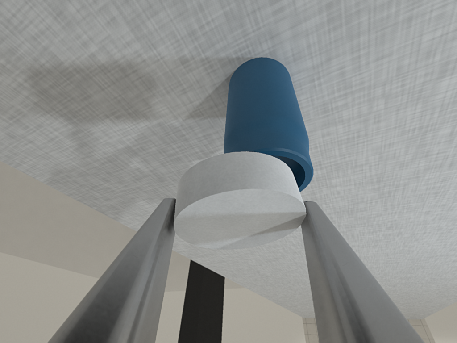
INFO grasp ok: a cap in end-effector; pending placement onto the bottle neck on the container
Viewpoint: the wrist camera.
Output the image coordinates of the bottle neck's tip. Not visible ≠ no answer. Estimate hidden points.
(268, 180)
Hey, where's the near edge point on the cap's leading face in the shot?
(230, 151)
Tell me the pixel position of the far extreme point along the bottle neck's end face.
(266, 201)
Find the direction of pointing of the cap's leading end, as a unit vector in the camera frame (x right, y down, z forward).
[-0.09, -0.76, 0.64]
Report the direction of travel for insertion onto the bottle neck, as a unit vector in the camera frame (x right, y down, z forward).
[0.04, -0.77, 0.64]
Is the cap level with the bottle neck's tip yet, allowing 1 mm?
No
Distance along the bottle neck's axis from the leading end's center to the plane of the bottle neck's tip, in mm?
11.4 mm
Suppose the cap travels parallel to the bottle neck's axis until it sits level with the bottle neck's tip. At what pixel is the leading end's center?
(236, 169)
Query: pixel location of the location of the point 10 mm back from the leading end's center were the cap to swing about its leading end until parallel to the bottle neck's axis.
(235, 214)
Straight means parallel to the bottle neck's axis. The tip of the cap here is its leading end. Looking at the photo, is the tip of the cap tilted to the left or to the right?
To the left.
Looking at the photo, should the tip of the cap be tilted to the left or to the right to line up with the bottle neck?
To the right.
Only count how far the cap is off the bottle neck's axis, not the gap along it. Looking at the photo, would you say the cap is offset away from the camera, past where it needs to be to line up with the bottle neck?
No
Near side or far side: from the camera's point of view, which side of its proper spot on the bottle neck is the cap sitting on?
Near side
